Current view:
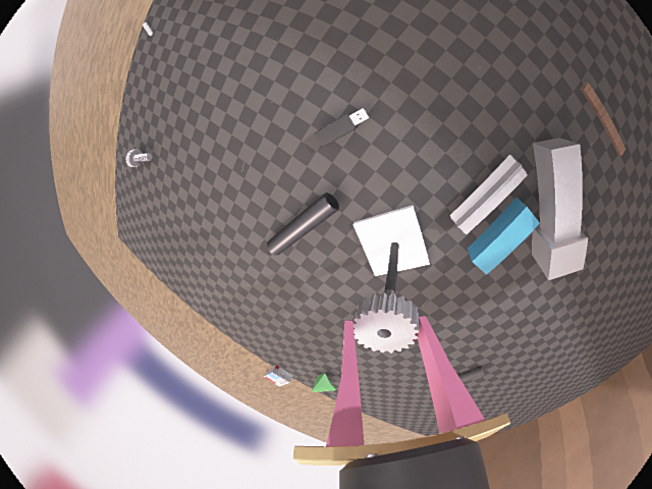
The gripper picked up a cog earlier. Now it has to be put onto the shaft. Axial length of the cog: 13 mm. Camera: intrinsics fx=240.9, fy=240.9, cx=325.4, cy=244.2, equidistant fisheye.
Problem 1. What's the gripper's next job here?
It's lined up and straight, so guide it straight on.
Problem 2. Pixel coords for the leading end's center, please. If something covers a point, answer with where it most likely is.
(386, 316)
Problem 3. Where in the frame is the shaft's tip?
(389, 295)
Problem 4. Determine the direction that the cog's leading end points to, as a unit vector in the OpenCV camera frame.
[0.28, -0.51, 0.82]
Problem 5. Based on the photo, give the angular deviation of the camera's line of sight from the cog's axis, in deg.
47.4°
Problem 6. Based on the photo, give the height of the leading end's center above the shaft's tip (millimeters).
18.7 mm
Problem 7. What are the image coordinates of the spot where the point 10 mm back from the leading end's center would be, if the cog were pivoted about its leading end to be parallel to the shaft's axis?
(384, 329)
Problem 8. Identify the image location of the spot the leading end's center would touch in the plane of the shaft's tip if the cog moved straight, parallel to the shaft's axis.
(389, 295)
